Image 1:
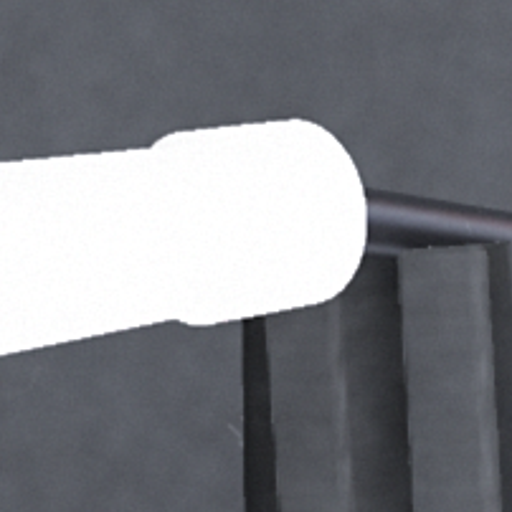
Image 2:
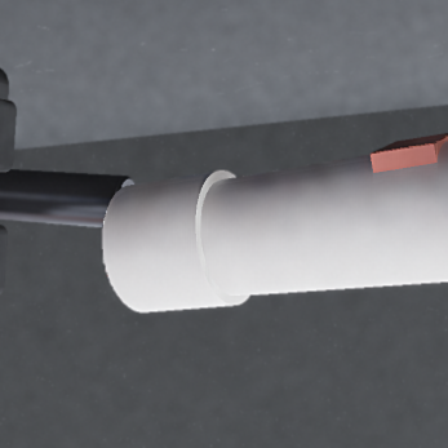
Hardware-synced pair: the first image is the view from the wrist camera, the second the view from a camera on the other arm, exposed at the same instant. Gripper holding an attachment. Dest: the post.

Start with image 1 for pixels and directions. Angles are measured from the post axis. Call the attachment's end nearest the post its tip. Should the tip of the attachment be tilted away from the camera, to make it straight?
Yes
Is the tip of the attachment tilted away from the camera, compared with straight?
No
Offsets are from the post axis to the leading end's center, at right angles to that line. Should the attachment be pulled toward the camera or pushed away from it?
pushed
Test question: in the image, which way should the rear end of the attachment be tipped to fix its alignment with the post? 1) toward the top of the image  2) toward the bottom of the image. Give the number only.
1
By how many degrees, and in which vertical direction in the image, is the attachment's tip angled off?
12.0° up
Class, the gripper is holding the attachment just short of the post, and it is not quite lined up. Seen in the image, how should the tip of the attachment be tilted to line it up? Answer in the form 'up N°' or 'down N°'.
down 12.0°
